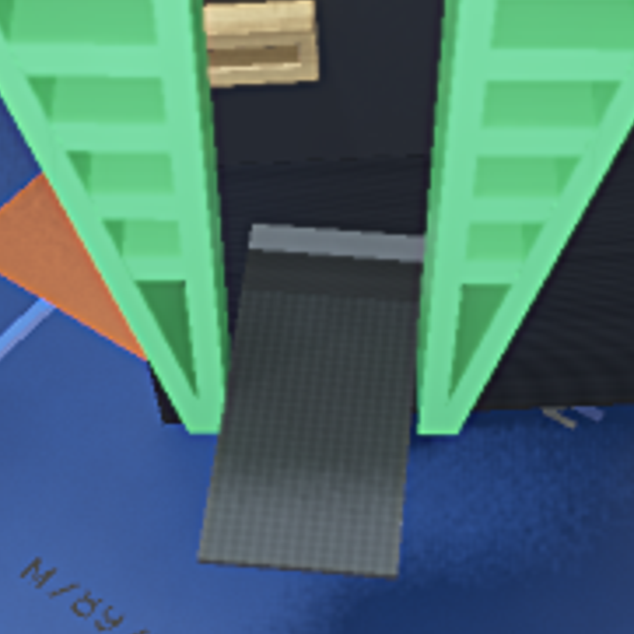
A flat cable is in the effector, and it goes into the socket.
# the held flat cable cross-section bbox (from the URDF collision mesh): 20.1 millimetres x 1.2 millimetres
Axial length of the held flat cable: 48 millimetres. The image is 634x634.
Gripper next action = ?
Swing the flat cable's rear end 5° right, pivoting on its tip. Turn it 4° counterclockwise, as seen from its rear end. Move the flat cable 15.7 mm left and 2.2 mm to the near side. Then guide it straight in.

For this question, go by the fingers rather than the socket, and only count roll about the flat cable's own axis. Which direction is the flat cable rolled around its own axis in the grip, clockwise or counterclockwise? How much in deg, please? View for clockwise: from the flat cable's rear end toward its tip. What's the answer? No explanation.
0°

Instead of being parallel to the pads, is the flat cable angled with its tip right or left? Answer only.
right
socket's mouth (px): (209, 60)
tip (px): (339, 234)
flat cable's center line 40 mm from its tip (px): (304, 508)
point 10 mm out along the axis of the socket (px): (206, 119)
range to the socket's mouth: 19.9 cm

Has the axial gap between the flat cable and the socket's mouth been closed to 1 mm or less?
no
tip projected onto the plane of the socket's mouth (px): (339, 84)
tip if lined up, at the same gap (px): (201, 212)
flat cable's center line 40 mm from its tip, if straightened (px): (340, 519)
